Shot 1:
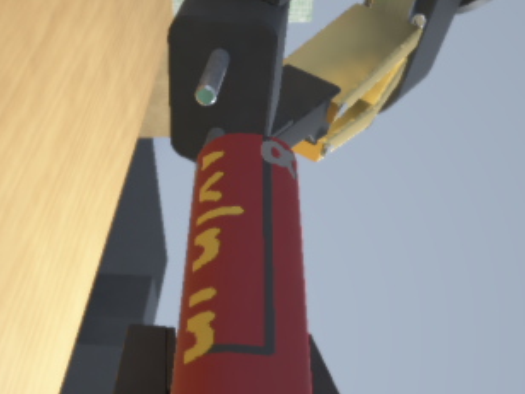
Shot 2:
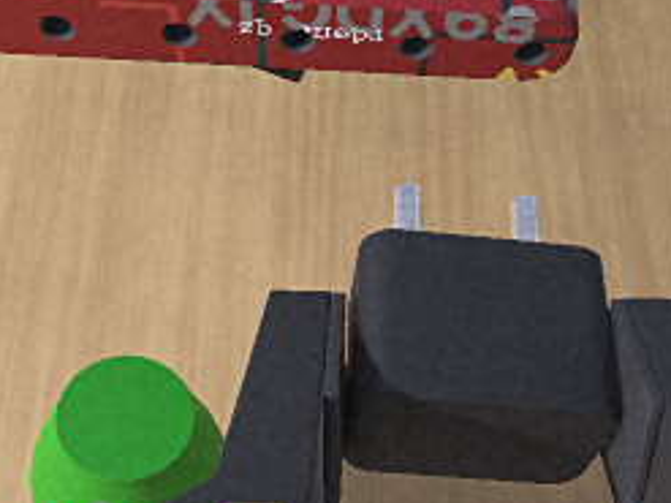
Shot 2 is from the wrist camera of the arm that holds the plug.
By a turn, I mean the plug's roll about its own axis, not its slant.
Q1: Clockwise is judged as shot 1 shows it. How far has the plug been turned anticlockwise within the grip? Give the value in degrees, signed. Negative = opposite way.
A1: 6.6
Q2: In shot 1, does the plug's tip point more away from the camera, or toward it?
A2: Toward
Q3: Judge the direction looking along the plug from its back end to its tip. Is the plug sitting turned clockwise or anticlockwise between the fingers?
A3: Clockwise
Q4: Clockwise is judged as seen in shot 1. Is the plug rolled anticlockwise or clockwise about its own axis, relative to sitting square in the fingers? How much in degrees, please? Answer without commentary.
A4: Anticlockwise, 6.6 degrees
